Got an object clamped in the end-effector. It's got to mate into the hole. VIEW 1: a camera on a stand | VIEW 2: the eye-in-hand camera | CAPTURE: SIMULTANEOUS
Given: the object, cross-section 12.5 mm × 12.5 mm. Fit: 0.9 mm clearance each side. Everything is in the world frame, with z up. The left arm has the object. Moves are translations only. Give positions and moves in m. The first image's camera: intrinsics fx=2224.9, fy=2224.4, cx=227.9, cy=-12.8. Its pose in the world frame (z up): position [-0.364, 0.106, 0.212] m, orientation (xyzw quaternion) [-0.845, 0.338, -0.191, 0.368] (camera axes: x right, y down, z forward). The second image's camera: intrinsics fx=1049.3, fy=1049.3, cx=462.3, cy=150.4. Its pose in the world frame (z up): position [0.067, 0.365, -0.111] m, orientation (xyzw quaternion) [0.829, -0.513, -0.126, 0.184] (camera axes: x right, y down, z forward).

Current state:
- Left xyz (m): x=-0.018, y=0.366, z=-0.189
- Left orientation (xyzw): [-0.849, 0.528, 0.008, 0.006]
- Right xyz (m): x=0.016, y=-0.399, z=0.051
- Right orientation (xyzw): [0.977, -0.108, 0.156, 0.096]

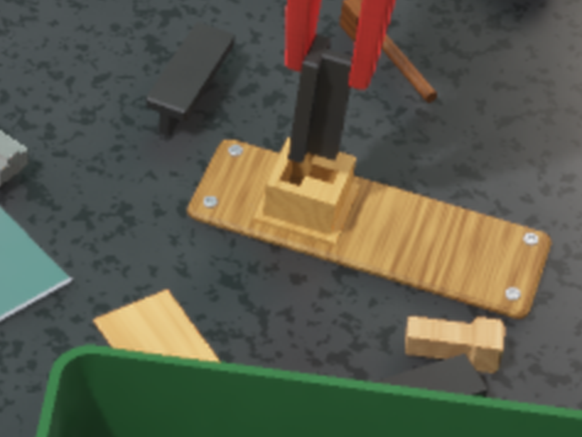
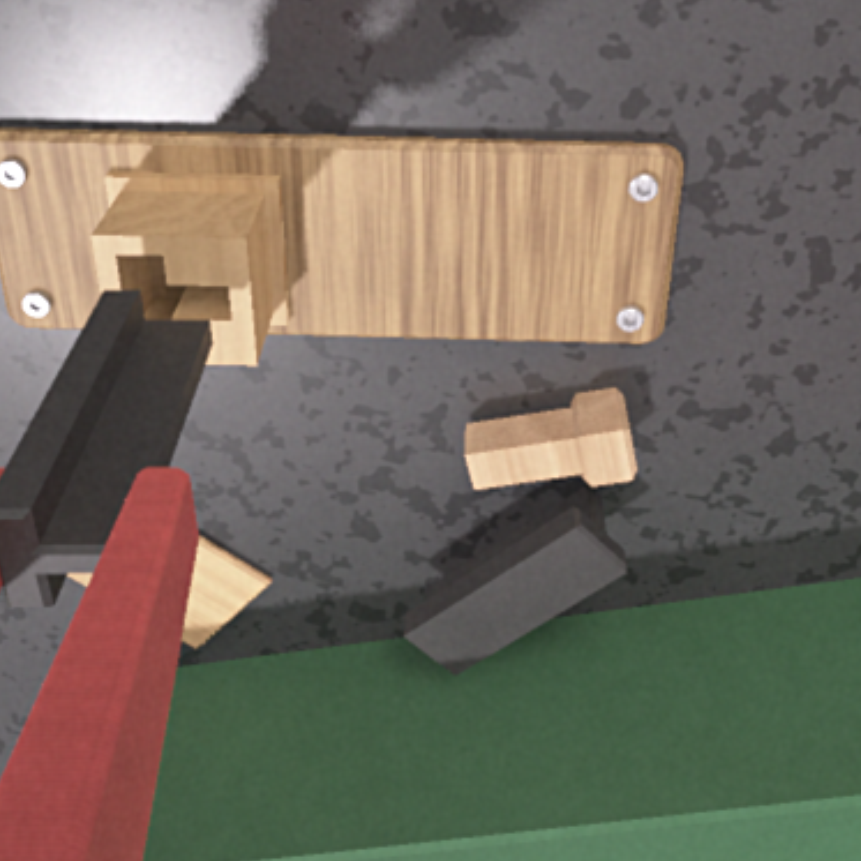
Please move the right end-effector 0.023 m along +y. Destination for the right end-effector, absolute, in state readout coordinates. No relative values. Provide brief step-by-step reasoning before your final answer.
Now at x=0.016, y=-0.399, z=0.051
Move by x=0.000, y=0.023, z=0.000
x: 0.016 + 0.000 = 0.016
y: -0.399 + 0.023 = -0.376
z: 0.051 + 0.000 = 0.051
Answer: x=0.016, y=-0.376, z=0.051
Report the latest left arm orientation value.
[-0.849, 0.528, 0.008, 0.006]
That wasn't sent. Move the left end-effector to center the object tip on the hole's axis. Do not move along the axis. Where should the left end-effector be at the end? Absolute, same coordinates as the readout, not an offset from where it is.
x=-0.019, y=0.366, z=-0.189
